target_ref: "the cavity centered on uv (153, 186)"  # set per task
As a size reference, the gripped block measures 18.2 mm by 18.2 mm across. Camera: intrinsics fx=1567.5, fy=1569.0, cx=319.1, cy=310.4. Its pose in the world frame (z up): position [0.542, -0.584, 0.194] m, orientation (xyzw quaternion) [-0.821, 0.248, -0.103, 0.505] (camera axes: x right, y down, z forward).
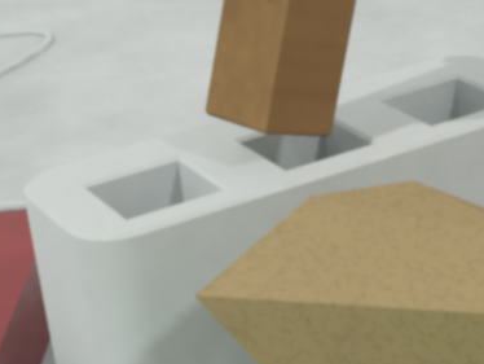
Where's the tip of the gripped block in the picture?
[267, 126]

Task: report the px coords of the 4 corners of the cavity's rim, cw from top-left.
[84, 184], [177, 157], [225, 188], [127, 218]

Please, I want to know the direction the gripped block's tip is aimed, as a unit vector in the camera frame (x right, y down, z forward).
[-0.18, 0.95, 0.24]

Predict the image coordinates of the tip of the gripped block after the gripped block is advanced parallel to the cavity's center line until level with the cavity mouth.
[270, 153]

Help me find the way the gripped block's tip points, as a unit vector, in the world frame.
[-0.35, -0.07, -0.94]

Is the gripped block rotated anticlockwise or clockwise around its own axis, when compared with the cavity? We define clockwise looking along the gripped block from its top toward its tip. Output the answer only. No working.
anticlockwise

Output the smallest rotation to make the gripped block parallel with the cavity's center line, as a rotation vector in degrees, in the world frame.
[4, -20, 0]

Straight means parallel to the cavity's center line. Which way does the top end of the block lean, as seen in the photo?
Right

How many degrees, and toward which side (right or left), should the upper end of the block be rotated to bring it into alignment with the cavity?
16° to the left

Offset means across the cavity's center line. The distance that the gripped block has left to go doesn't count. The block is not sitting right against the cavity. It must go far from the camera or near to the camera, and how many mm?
Near to the camera, by 10.0 mm.

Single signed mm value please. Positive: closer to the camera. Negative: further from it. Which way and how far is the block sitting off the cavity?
-10.0

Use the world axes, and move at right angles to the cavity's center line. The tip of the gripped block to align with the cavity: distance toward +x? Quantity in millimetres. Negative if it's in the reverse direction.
-25.7

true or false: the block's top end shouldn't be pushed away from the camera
true
